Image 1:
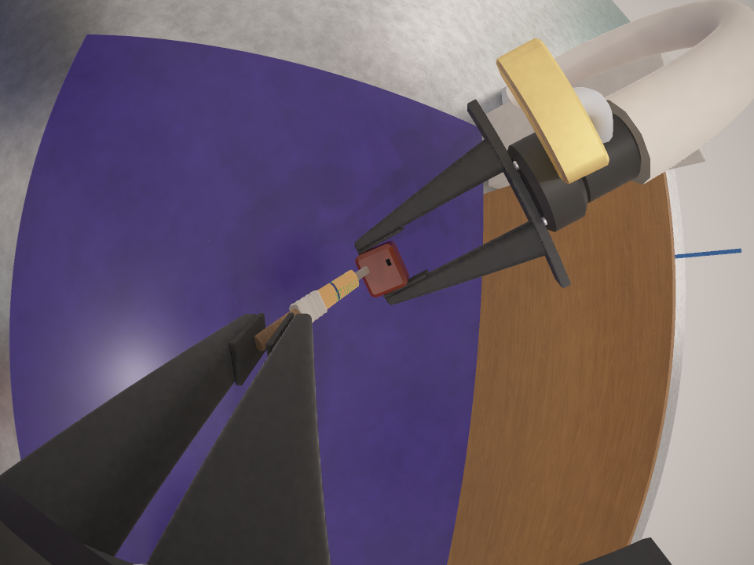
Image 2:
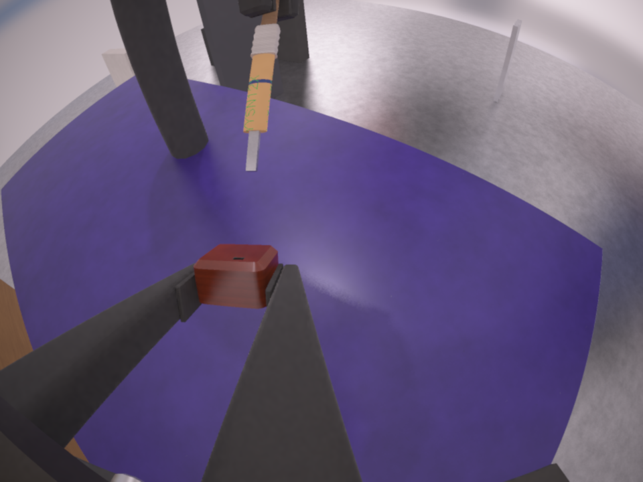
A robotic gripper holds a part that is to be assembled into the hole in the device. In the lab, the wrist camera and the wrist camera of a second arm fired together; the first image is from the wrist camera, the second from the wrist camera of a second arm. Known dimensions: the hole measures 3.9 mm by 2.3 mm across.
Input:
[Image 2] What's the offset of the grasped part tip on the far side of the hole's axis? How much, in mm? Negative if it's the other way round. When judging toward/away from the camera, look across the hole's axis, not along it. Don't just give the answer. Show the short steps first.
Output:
Image 2: tip at [251, 171], hole at [238, 258]
Image 1: tip at [366, 269], hole at [388, 262]
Let g be the gap along the axis, d the offset away from image 2's camera, and s the offset to the right in image 2
s ≈ 6.7 mm
In image 2 it looks 29.6 mm out along the axis: 0.95 g + 0.32 d - 0.01 s = 29.6
In image 1 it looks 9.1 mm out along the axis: 0.24 g + 0.95 d - 0.21 s = 9.1
Solving: g = 30.1 mm, d = 3.5 mm
Final answer: 3.5
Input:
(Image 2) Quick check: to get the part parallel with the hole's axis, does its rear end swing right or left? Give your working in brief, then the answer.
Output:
Tip at [251, 171]
50 mm back along its center line: [264, 49]
If it were straight, that would be at [251, 34]
The difference has a component of 15.6 px right
At about 2.69 px/mm, that's 15.6 / 2.69 = 5.8 mm
Its rear end leans asin(5.8 / 50) = 7° that way, so its tip points left
Final answer: Left
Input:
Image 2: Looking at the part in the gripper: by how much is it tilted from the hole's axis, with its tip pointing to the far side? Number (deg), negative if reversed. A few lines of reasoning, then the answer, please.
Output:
If it were straight, the part would be seen about 87° from end-on
It's seen about 101° from end-on
Its rear end leans 101 - 87 = 14° to the far side, so its tip points to the near side
Final answer: -14
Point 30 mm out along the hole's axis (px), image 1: [380, 274]
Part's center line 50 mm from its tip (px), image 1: [313, 305]
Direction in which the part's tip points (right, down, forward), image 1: [0.40, -0.31, 0.86]
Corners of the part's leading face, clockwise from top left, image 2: [245, 170], [255, 170], [257, 171], [247, 171]
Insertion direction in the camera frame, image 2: [0.01, 0.96, 0.28]
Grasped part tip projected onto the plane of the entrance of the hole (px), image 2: [256, 253]
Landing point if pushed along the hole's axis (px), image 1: [376, 258]
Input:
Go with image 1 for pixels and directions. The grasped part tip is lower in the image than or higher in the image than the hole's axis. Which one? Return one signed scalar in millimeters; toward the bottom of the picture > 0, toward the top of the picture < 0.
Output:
-2.2
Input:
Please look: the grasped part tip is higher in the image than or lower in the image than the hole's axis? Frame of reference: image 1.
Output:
Higher
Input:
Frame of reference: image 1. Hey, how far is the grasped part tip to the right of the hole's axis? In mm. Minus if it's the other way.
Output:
-7.2
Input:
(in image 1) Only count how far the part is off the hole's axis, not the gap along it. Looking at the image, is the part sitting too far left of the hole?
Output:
Yes
